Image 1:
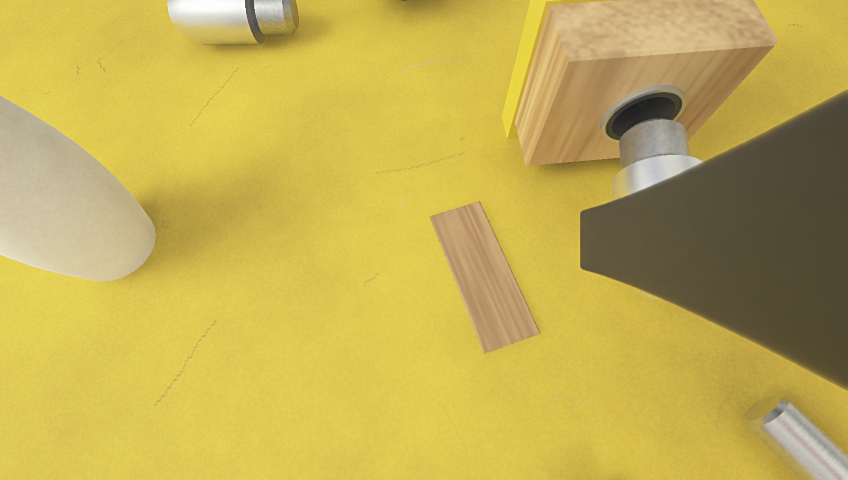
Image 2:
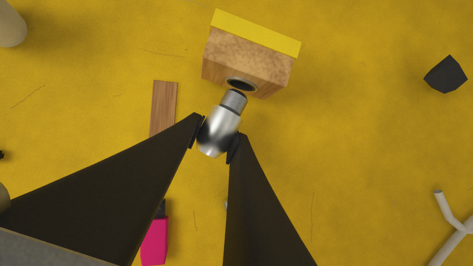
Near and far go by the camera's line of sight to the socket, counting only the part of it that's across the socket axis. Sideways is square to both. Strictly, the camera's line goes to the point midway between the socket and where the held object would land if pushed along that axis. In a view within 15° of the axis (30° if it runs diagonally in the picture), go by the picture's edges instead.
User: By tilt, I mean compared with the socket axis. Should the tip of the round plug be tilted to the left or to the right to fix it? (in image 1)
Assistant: The tip should be tilted to the left.
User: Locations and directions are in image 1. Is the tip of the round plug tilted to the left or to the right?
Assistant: The tip is tilted to the right.
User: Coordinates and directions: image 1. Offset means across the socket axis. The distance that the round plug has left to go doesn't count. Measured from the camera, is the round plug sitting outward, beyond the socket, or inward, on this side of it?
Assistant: Inward
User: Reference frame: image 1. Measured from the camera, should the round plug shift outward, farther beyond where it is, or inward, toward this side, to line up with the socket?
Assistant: Outward
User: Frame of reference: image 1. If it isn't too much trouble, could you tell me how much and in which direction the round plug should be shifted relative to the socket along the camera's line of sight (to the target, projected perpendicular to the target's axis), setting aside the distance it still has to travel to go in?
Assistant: 1 mm away from the camera
